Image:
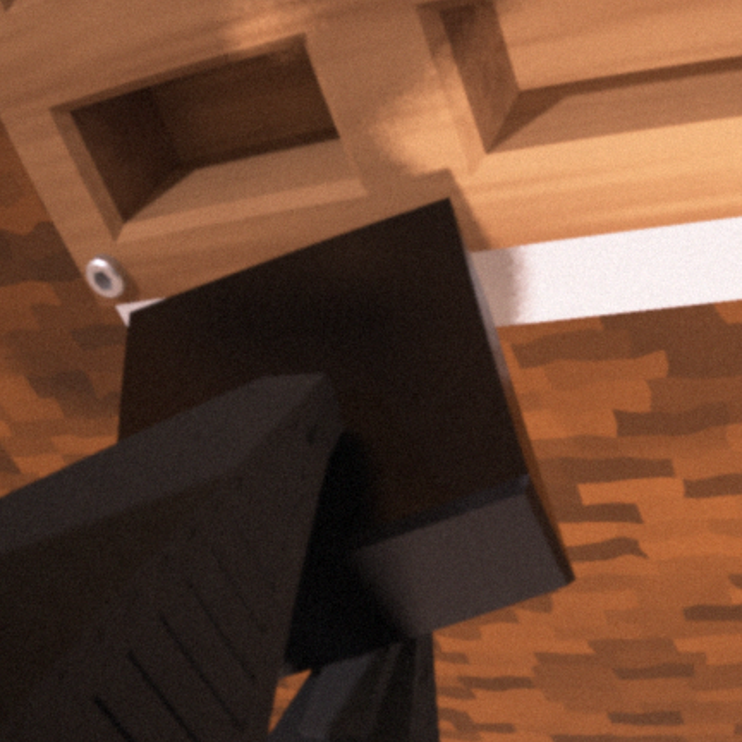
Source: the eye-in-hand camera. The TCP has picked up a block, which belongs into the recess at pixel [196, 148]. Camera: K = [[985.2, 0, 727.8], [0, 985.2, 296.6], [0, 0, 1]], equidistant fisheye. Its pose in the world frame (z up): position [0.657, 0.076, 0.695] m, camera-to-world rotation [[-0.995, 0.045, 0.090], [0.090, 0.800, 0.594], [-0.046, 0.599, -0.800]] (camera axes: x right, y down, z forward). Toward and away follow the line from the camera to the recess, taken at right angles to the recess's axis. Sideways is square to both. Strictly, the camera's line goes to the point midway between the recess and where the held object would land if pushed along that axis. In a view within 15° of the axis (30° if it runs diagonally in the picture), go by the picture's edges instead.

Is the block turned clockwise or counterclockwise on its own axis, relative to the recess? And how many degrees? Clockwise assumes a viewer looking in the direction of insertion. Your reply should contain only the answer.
Clockwise, 3 degrees

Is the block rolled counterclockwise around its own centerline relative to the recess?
No

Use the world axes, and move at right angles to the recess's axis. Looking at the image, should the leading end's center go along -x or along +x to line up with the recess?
+x

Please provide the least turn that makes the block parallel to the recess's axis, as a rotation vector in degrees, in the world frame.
[8, 23, 0]

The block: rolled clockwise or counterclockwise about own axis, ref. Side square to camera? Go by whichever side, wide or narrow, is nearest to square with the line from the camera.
Counterclockwise

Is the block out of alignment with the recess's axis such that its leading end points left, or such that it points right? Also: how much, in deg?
Left, 21 degrees

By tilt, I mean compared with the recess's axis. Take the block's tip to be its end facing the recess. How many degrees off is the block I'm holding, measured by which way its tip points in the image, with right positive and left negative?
-21°

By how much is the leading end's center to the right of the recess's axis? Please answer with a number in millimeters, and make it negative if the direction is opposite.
+22

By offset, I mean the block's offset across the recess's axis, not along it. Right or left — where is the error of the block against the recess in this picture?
Right

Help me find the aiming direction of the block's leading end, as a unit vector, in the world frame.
[0.39, -0.14, -0.91]
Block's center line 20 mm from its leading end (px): (325, 443)
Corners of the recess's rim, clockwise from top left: (61, 116), (297, 49), (351, 185), (118, 231)
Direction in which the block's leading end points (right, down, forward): [-0.36, -0.64, 0.68]
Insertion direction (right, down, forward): [0.05, -0.60, 0.80]
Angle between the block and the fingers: 27 degrees
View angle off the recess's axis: 42 degrees
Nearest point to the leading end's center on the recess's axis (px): (134, 215)
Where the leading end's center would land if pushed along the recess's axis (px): (357, 229)
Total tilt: 25 degrees
